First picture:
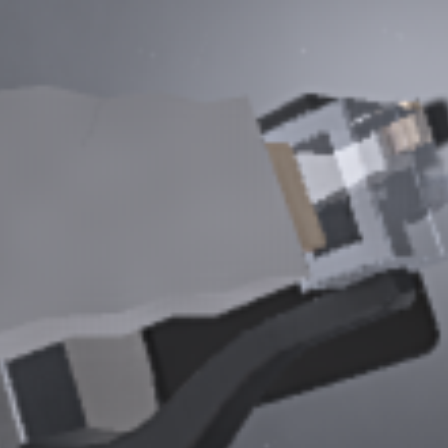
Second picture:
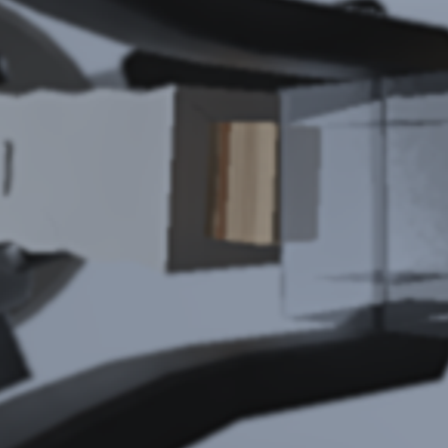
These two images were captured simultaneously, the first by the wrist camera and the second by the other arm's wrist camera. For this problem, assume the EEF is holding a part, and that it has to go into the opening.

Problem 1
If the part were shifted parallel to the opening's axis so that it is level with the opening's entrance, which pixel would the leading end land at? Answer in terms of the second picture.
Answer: (363, 182)

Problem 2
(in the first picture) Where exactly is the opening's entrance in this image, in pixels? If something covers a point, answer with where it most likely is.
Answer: (320, 194)

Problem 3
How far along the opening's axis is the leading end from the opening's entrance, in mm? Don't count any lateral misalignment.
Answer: 11 mm

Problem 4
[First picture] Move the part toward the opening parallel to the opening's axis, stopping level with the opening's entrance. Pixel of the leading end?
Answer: (337, 202)

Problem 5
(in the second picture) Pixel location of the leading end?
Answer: (297, 183)

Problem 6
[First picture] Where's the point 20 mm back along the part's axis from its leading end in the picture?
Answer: (184, 210)

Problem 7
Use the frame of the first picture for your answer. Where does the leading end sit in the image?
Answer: (290, 201)

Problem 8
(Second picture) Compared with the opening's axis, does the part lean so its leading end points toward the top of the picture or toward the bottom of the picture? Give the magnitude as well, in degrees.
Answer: 3 degrees down

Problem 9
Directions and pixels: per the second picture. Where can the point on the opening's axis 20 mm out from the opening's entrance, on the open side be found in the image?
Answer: (228, 200)

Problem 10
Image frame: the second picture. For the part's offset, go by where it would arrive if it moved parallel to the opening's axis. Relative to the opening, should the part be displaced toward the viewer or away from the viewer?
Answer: Toward the viewer

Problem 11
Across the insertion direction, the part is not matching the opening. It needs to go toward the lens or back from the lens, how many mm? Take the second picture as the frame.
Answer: Toward the lens, 2 mm.

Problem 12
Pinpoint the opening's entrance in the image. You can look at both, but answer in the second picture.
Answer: (346, 200)

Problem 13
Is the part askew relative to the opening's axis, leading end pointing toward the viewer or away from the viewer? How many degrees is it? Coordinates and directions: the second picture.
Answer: 1 degree away

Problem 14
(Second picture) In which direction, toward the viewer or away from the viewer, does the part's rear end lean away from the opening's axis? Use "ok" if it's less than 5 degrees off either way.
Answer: ok

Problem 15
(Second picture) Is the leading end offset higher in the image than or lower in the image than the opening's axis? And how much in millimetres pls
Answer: 2 mm higher

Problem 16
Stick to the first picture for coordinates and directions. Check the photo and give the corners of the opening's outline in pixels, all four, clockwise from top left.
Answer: (281, 151), (327, 130), (362, 240), (314, 258)

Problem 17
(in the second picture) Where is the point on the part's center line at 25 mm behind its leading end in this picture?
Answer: (166, 175)
